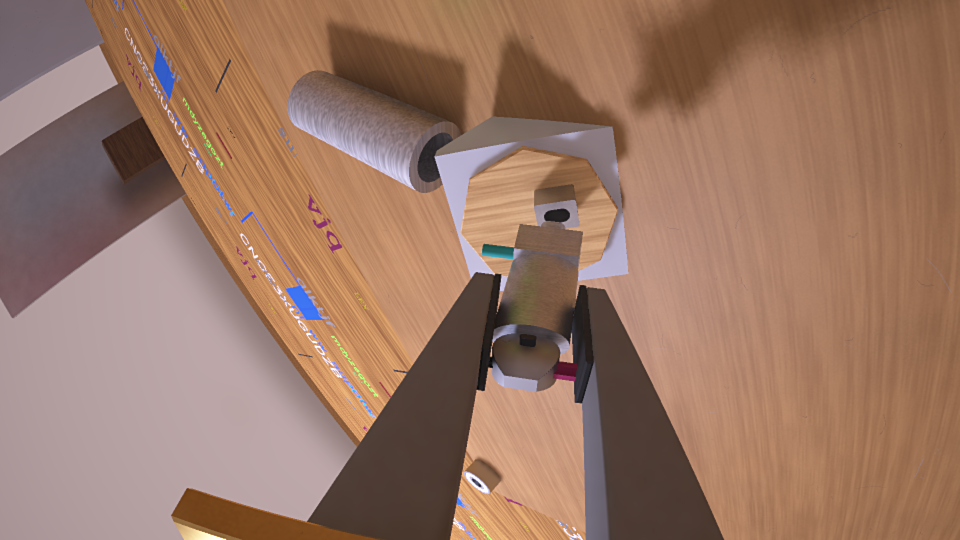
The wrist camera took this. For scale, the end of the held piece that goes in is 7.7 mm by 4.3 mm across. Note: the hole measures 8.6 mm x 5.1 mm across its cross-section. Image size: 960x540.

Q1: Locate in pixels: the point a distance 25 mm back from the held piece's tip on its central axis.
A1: (543, 274)

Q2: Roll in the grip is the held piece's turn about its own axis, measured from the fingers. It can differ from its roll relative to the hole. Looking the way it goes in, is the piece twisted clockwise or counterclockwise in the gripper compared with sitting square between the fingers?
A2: It's twisted counterclockwise in the gripper.

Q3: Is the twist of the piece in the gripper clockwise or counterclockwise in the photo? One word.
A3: counterclockwise

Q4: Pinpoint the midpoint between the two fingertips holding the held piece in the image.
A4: (537, 298)

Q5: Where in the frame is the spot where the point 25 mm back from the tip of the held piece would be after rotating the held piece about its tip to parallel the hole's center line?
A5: (555, 275)

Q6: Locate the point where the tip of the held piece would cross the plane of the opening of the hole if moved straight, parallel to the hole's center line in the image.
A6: (552, 213)

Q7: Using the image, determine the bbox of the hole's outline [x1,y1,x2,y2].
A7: [544, 208, 570, 223]

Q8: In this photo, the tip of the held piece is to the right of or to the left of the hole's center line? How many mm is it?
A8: Left, 1 mm

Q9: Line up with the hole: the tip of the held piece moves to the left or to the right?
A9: Right

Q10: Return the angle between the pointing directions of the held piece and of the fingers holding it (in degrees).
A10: 8°

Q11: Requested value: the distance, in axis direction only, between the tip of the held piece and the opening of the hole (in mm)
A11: 9 mm

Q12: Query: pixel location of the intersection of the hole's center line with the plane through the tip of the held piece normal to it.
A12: (557, 230)

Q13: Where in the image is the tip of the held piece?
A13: (553, 227)

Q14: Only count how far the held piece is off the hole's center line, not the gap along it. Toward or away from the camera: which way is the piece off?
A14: Toward the camera

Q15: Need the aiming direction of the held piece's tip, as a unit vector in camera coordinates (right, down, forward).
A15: [0.22, -0.57, 0.79]

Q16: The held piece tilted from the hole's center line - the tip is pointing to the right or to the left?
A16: Right

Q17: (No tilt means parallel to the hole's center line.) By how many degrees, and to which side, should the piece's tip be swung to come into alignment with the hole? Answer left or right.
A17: 7 degrees, left

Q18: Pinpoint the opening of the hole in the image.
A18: (557, 216)

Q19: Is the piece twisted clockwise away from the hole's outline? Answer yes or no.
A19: Yes

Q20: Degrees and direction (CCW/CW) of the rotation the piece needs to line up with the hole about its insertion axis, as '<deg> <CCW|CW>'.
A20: 13 CCW

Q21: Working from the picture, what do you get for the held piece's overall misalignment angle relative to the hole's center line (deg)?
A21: 7°
